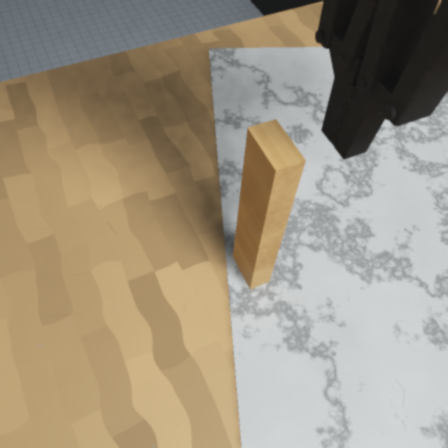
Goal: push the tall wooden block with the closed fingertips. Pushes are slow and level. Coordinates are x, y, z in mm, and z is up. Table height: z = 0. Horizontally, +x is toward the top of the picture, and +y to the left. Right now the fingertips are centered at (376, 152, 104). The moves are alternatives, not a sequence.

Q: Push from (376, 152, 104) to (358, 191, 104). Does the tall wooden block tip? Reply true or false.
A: true

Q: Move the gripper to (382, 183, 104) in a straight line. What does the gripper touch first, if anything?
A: The tall wooden block
